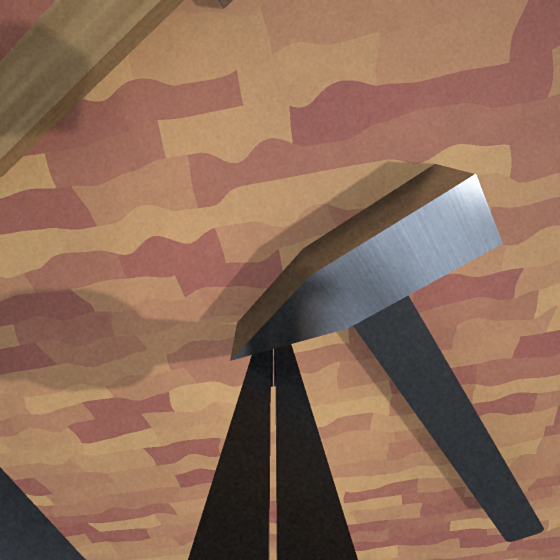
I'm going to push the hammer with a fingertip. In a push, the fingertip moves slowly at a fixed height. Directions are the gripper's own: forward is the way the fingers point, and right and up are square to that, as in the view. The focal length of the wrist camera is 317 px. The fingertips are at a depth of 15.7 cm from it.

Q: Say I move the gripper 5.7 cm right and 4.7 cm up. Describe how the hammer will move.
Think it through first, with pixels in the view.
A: The push goes from [273, 353] to [404, 267].
In the view, it goes mostly right.
The center of mass is at [377, 290].
The push's line passes through the center of mass.
Pushing right, through the center of mass, slides it with almost no turn.
Answer: It slides along with almost no turn.

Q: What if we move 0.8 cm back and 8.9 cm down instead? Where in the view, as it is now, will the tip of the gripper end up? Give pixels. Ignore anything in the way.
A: [273, 479]

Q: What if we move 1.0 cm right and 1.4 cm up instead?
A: [294, 330]

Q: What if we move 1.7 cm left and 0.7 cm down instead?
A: [240, 363]
